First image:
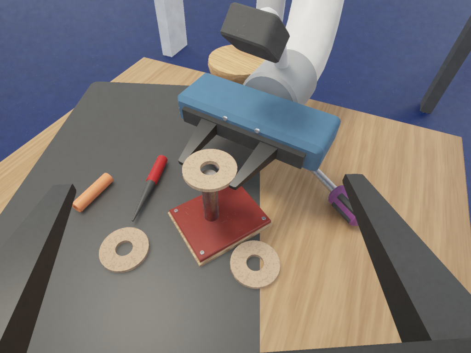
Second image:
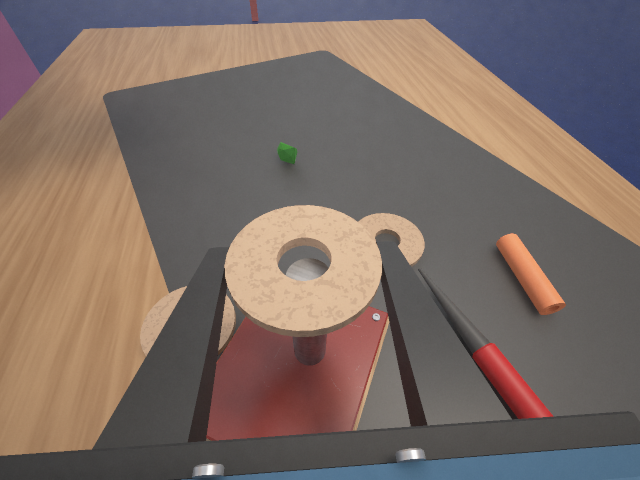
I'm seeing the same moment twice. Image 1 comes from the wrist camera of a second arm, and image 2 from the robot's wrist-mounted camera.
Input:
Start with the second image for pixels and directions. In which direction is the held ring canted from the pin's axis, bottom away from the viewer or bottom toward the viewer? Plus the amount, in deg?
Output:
0 degrees
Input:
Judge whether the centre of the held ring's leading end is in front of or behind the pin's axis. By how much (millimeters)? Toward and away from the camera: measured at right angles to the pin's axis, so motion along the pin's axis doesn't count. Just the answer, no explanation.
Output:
in front, 0.5 mm
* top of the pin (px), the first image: x=208, y=175
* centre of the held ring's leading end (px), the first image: x=209, y=171
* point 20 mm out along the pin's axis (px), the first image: x=207, y=159
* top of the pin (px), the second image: x=308, y=276
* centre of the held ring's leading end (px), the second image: x=304, y=265
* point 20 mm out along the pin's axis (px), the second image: x=307, y=235
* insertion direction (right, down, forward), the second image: [-0.02, 0.65, 0.76]
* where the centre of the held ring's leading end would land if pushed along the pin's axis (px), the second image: x=304, y=277
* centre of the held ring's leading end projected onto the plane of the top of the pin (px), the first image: x=210, y=176
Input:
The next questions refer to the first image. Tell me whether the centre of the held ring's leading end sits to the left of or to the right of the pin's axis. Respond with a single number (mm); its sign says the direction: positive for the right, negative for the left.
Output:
1.3
